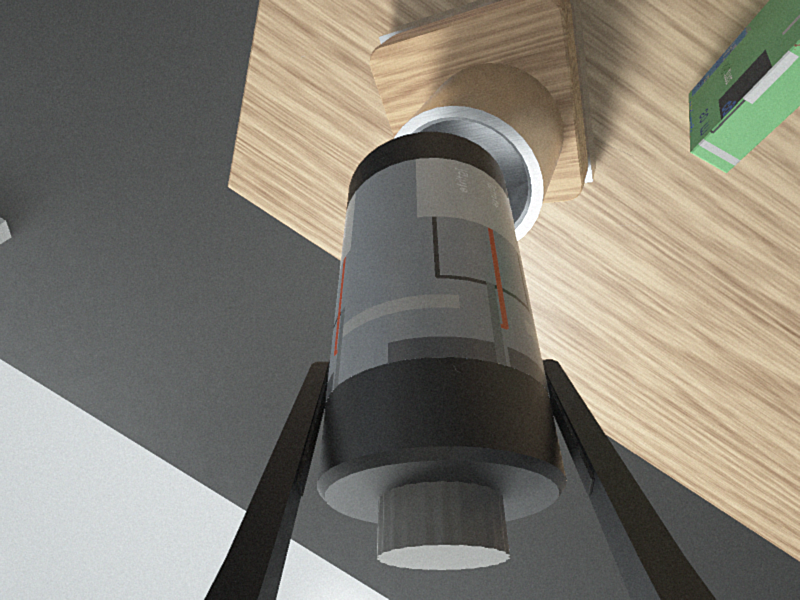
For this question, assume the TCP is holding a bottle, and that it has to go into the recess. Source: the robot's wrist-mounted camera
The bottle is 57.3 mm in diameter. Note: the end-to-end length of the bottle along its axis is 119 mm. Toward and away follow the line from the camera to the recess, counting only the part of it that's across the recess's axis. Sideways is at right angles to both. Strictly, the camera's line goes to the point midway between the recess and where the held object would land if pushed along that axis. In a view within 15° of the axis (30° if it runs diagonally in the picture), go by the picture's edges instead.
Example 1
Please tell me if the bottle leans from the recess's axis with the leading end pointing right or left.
left
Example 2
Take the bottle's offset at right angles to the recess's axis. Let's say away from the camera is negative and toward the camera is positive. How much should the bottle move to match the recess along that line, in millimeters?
-12.7 mm
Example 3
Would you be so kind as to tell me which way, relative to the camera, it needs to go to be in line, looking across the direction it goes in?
Away from the camera
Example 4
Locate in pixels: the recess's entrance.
x=459, y=187
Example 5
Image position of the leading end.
x=426, y=197
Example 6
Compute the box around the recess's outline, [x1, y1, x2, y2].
[398, 122, 527, 242]
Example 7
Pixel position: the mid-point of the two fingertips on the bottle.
x=433, y=366
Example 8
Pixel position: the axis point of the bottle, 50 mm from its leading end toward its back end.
x=431, y=305
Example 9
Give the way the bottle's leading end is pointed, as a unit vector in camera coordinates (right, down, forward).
[0.00, -0.79, 0.61]
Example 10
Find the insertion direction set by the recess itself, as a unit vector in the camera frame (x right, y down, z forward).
[0.39, -0.65, 0.66]
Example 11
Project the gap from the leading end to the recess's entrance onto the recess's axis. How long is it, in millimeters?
35.9 mm
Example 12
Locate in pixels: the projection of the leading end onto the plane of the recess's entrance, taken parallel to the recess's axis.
x=456, y=154
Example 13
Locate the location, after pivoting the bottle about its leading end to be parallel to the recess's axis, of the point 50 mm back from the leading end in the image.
x=368, y=282
